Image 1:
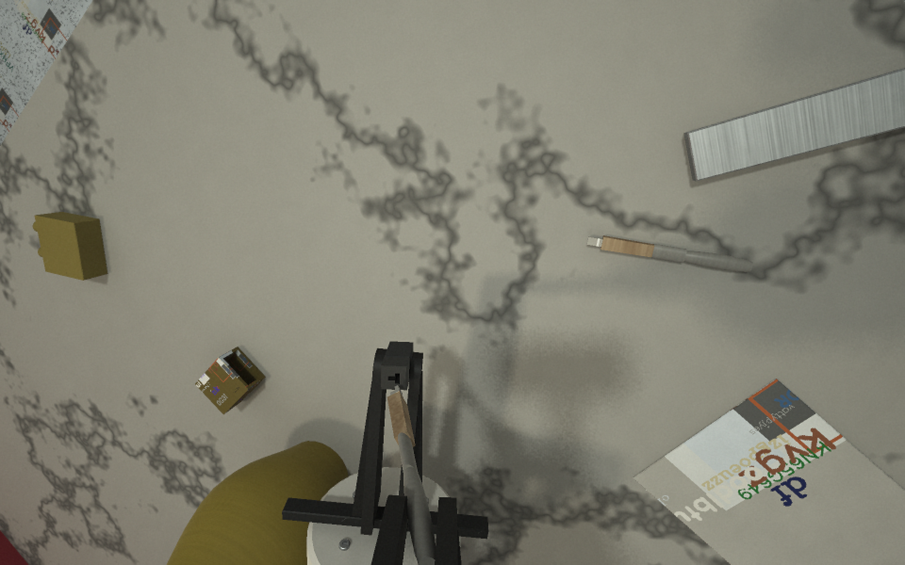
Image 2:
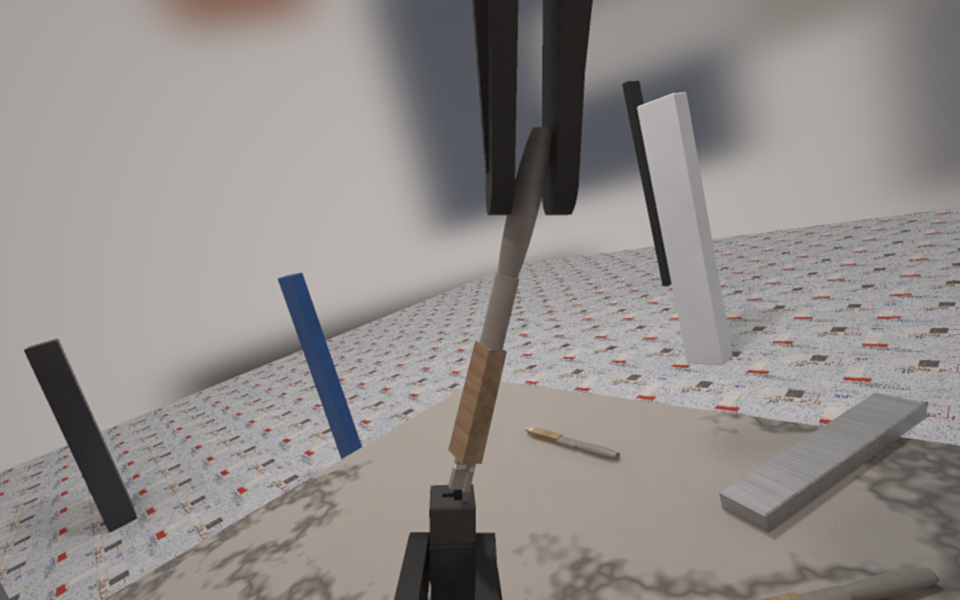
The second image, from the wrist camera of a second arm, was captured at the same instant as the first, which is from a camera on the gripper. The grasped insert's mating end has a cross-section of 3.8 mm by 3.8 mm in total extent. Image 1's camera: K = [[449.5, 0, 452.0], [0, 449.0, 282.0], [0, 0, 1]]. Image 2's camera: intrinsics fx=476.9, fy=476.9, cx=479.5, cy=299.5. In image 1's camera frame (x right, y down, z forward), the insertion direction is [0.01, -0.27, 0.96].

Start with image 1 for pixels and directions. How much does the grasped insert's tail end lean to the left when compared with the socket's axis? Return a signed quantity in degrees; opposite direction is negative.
-13
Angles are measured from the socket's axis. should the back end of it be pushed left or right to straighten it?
left
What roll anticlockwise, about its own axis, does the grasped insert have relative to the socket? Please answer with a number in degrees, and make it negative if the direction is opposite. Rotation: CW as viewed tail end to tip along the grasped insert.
26
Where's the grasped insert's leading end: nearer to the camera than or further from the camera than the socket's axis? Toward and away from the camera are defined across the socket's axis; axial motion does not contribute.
Further
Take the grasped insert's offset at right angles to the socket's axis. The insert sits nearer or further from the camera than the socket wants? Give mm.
Further, 2.9 mm.
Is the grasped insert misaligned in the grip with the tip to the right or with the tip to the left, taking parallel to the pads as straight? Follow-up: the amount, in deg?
13° left
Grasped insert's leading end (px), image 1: [395, 391]
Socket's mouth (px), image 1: [393, 378]
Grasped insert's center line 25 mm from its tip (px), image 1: [402, 430]
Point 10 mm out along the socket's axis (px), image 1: [389, 392]
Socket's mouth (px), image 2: [452, 495]
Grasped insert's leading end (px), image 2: [457, 487]
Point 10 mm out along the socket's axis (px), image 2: [451, 451]
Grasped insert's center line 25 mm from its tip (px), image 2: [484, 374]
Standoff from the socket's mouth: 0.35 cm
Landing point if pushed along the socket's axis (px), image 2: [457, 503]
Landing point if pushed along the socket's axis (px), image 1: [396, 386]
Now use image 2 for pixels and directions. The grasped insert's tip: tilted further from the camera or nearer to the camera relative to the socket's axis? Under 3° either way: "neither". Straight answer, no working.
neither
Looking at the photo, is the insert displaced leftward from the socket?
No
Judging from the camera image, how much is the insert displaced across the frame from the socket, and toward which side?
1.1 mm toward the right
